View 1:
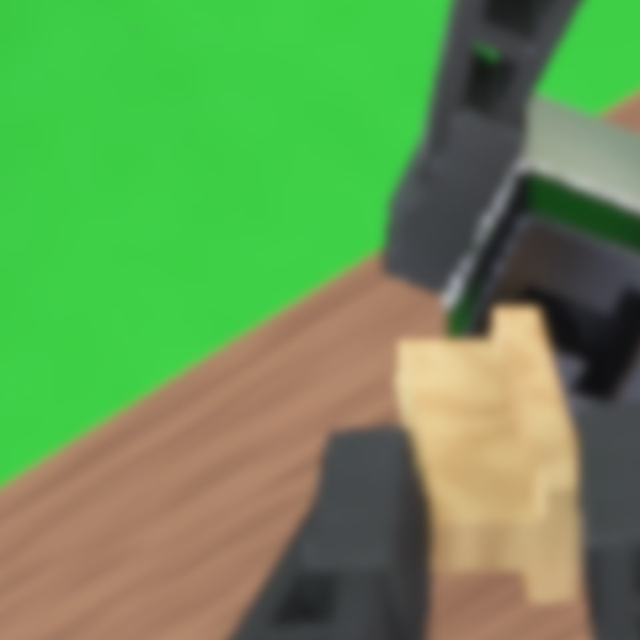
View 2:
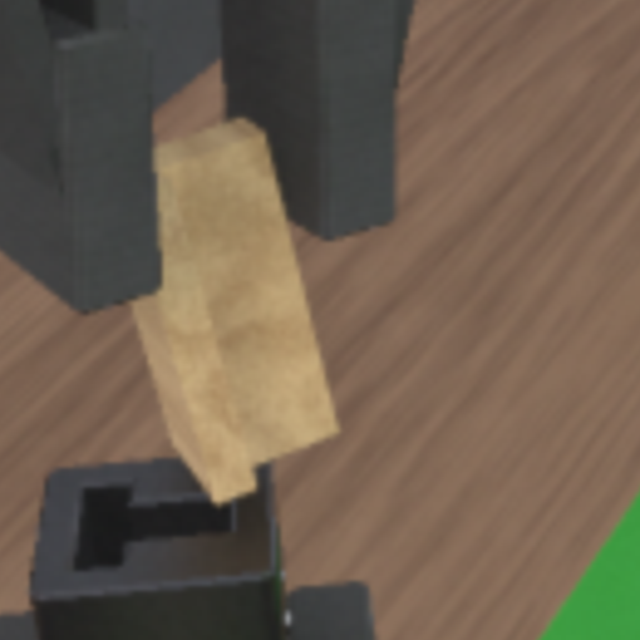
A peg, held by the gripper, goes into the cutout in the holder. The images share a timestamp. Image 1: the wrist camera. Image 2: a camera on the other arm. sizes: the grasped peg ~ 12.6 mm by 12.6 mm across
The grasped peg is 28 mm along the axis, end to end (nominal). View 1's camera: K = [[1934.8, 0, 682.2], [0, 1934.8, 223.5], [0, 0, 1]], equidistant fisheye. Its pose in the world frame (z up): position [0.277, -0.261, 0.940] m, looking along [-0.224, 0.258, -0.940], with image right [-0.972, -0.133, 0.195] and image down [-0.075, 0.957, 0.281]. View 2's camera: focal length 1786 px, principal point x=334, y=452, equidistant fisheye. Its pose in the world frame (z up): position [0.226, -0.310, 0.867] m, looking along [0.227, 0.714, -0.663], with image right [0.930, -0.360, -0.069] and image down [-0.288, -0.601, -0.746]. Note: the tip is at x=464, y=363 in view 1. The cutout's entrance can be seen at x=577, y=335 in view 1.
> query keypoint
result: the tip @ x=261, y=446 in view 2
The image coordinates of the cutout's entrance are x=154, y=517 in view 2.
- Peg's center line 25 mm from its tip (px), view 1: x=502, y=526
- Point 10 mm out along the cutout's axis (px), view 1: x=583, y=388
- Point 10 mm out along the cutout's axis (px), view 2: x=138, y=414
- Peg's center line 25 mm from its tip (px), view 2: x=189, y=182
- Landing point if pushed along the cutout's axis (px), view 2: x=264, y=470
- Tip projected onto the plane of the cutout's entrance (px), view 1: x=463, y=351
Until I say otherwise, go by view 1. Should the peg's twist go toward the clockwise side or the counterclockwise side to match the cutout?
clockwise
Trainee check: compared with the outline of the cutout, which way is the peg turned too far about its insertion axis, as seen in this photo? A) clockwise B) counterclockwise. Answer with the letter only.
B
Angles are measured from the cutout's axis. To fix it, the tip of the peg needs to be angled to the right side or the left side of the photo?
It needs to be angled to the right side.
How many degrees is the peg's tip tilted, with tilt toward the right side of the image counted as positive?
-6°
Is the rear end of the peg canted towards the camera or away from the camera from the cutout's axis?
Away
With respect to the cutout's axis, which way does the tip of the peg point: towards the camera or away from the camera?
Towards
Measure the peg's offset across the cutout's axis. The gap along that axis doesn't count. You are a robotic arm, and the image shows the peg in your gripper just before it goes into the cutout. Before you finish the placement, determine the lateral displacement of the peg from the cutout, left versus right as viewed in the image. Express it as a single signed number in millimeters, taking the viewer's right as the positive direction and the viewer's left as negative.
-11.1 mm
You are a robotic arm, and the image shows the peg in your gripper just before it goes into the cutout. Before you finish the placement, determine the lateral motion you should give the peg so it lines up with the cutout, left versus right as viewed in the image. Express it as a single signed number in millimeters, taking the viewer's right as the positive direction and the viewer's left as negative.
+11.1 mm
